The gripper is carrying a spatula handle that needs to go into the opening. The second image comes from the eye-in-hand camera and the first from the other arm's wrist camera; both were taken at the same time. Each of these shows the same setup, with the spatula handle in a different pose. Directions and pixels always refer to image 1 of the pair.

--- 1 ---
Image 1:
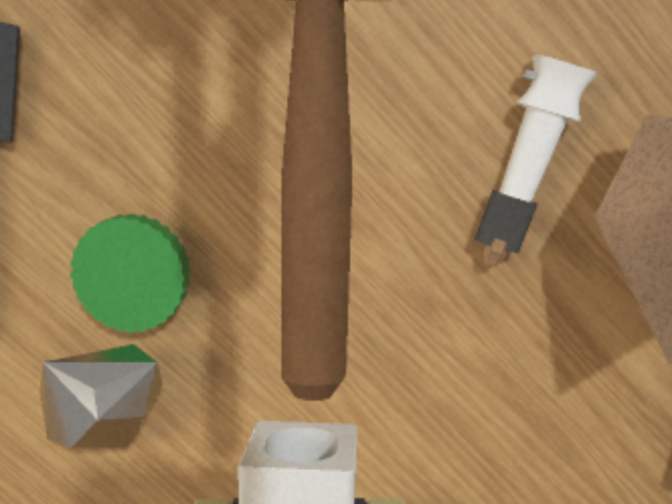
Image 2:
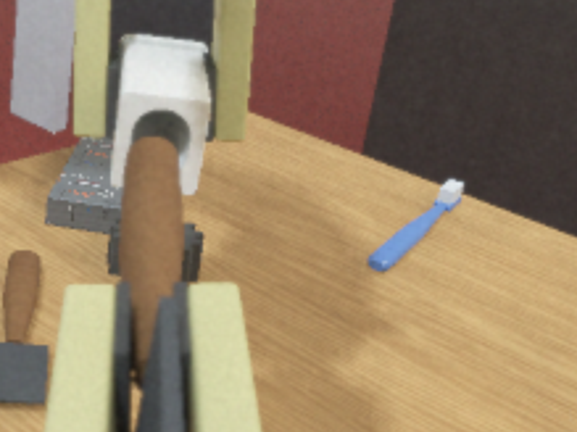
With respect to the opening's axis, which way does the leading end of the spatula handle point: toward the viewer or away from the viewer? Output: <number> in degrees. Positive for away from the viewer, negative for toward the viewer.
0
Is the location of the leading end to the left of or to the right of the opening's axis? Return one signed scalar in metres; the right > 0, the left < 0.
0.002
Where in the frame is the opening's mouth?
(301,443)

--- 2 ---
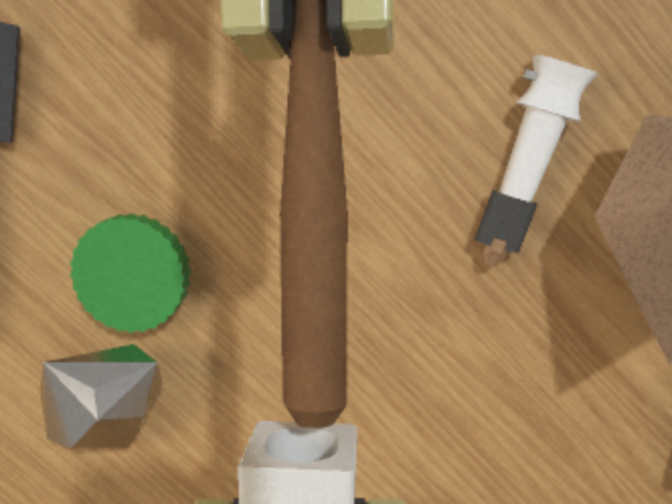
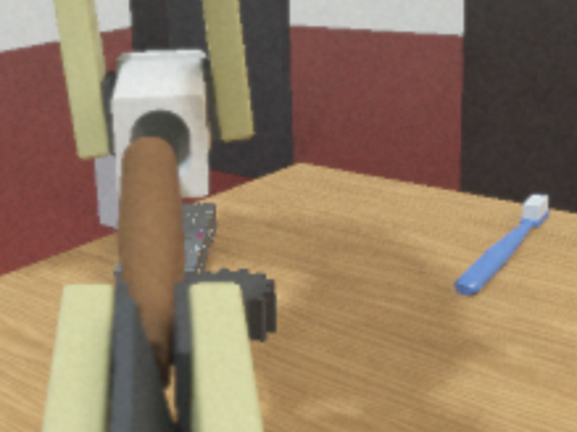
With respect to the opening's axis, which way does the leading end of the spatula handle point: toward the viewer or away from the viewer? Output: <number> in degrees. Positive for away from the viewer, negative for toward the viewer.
-6
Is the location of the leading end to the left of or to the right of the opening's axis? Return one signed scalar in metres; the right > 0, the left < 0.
0.002
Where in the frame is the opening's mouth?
(301,443)
